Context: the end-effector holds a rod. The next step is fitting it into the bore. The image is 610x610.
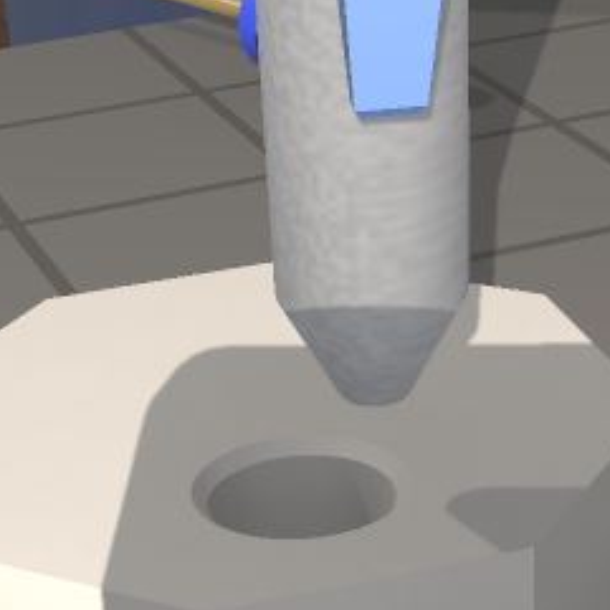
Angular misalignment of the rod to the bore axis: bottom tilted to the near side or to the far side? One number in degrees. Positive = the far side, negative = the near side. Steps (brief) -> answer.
Bottom at (375, 386)
20 mm back along its center line: (368, 205)
If it were straight, that would be at (366, 196)
The difference has a component of 7.8 px to the near side
At about 3.77 px/mm, that's 7.8 / 3.77 = 2.1 mm
Its rear end leans asin(2.1 / 20) = 6° that way, so its bottom points to the far side
=> 6
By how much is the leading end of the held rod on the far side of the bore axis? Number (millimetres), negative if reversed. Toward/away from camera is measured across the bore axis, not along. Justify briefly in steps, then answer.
Bottom at (375, 386), bore at (300, 484)
Gap along the axis ≈ 11.3 mm
Pushed straight in, it lands at (379, 485)
Its miss has a component of 5.4 px to the near side
Scale that way ≈ 4.5 px/mm
Offset = 5.4 / 4.5 = 1.2 mm
=> -1.2
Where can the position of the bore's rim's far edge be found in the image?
(299, 442)
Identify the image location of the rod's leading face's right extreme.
(412, 384)
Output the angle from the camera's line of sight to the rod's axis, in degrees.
59
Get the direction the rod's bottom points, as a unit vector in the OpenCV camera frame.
[0.04, 0.77, 0.63]
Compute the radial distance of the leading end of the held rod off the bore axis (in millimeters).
8.3
